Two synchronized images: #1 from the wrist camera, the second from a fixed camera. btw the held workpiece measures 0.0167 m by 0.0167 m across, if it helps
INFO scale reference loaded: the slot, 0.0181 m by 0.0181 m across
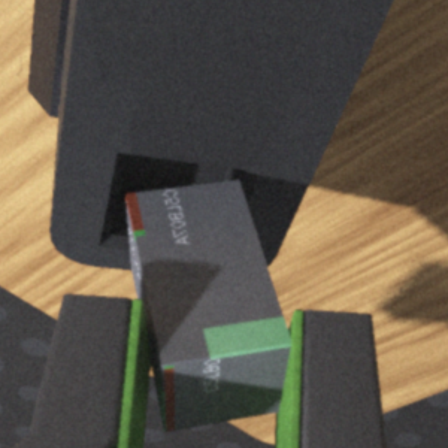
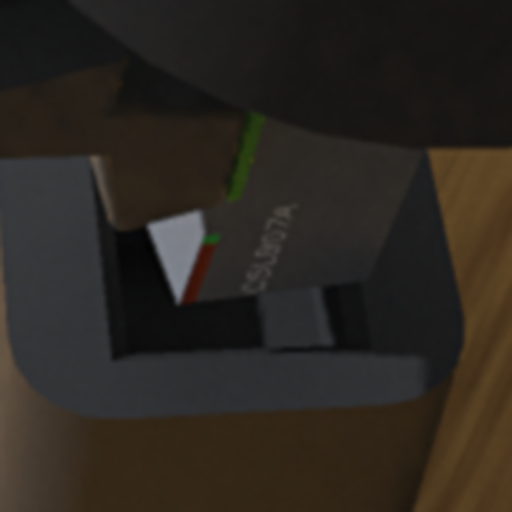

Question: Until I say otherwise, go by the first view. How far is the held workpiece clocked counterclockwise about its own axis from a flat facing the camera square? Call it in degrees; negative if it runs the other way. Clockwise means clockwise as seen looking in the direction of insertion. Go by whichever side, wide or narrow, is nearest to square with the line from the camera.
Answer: -10
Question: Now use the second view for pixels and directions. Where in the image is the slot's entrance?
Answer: [227, 247]
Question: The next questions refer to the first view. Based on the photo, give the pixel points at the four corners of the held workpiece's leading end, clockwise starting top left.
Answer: [125, 192], [238, 178], [233, 253], [131, 268]
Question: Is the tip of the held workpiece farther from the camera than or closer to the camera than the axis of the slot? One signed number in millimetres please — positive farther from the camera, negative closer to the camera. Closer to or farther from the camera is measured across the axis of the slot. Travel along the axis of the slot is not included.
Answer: -0.6
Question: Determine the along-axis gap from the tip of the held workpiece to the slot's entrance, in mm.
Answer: 3.5 mm
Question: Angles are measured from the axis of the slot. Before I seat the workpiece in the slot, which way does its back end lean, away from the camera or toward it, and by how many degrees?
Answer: Toward the camera, by 2 degrees.
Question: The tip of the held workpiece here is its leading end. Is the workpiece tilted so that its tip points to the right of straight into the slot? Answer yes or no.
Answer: no
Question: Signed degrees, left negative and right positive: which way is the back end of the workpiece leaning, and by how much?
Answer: +9°
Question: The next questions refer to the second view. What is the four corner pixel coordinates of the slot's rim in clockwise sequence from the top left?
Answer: [109, 164], [318, 157], [350, 333], [129, 344]
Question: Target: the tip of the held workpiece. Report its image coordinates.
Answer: [240, 214]
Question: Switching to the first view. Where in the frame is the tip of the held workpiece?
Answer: [182, 225]
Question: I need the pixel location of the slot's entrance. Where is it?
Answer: [176, 211]
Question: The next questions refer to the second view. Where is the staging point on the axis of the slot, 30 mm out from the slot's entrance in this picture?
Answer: [269, 10]
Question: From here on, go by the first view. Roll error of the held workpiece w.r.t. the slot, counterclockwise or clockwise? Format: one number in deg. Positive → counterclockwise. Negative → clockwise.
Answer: 11
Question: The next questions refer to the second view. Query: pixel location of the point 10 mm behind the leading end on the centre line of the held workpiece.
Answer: [270, 133]
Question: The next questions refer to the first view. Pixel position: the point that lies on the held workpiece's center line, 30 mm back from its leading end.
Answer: [225, 389]
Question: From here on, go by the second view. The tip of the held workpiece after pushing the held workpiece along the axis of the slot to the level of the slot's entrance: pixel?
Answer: [235, 239]
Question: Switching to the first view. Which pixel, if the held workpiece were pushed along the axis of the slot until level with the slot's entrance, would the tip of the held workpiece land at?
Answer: [182, 208]
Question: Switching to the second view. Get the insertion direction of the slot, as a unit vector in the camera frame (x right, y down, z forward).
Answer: [-0.12, 0.68, 0.73]
